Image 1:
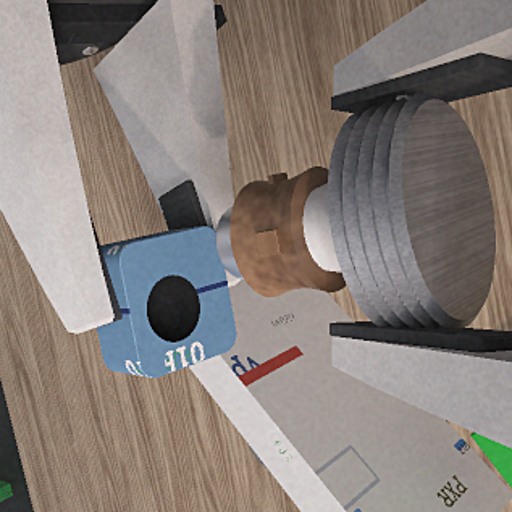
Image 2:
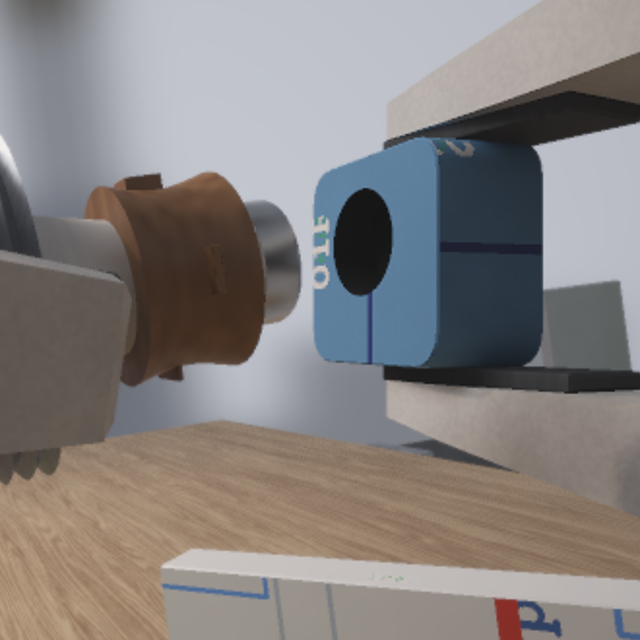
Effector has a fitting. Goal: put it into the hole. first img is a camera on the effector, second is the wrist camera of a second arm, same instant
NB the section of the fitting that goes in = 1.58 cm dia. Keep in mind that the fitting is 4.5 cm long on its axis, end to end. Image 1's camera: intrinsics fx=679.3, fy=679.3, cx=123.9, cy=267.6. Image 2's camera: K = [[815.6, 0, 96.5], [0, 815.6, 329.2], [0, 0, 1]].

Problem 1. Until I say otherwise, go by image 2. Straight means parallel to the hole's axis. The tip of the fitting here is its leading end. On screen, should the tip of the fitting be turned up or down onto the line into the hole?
down

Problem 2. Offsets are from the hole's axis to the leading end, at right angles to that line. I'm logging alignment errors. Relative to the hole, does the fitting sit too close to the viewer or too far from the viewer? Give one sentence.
It sits too close to the viewer.

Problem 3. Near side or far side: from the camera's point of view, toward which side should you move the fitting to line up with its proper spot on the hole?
Far side

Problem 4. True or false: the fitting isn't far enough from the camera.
True

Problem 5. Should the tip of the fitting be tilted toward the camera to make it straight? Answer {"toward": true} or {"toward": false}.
{"toward": true}

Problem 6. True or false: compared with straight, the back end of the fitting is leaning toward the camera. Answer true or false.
true

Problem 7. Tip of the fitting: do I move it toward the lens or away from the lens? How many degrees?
Toward the lens, 3°

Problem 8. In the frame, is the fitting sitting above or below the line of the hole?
Below

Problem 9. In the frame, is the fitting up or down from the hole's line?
It's down from the line in the frame.
